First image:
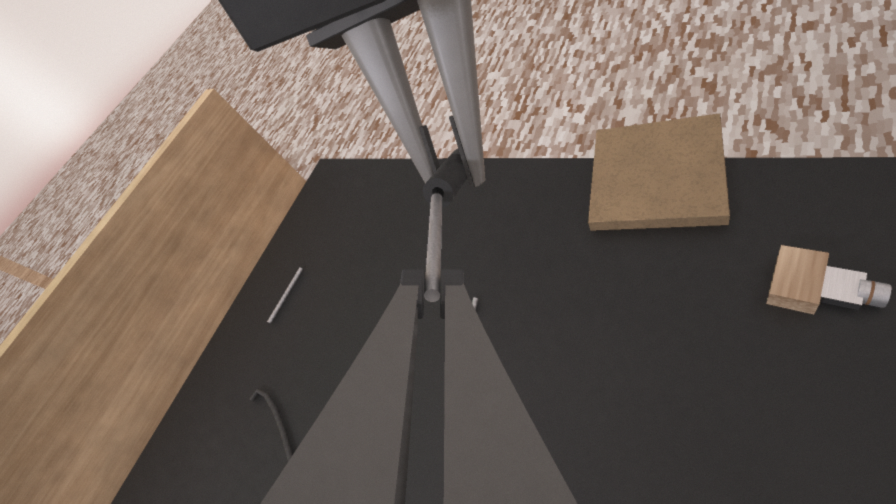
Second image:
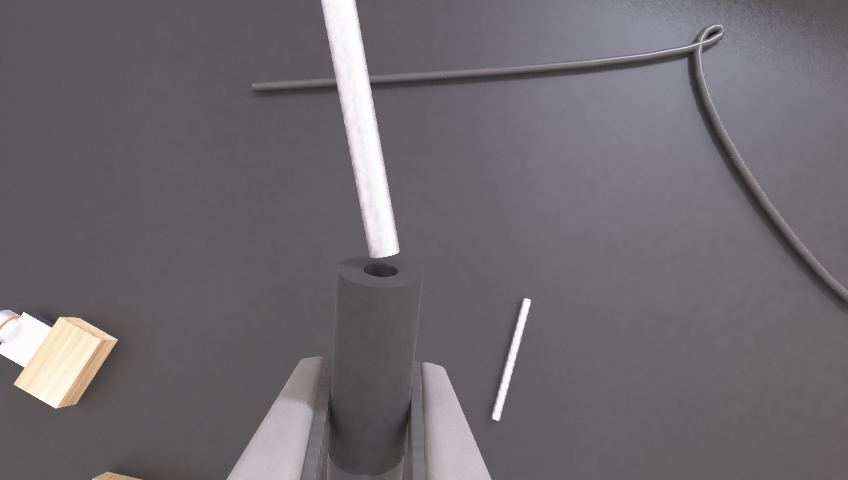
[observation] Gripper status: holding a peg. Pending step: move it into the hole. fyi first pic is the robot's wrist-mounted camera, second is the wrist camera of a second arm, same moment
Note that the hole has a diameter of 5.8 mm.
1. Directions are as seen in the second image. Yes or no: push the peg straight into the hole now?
No. Swing the peg's tail end 14.6° to the right and 7.3° toward the viewer, pivoting on its leading end. Move the peg 2 mm toward the viewer. Then guide it straight in.
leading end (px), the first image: (436, 198)
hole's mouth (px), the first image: (437, 193)
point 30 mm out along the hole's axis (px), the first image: (416, 221)
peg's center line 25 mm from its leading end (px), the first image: (435, 224)
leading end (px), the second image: (384, 253)
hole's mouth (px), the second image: (380, 269)
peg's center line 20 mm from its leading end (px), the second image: (363, 136)
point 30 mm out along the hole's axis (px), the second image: (395, 85)
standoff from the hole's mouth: 2 mm
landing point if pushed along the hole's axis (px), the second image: (383, 266)
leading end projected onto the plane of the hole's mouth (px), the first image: (438, 196)
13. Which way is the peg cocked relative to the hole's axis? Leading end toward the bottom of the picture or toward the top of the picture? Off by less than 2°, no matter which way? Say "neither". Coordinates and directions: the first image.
neither
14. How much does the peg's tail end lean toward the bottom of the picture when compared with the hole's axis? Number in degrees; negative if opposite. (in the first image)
1.3
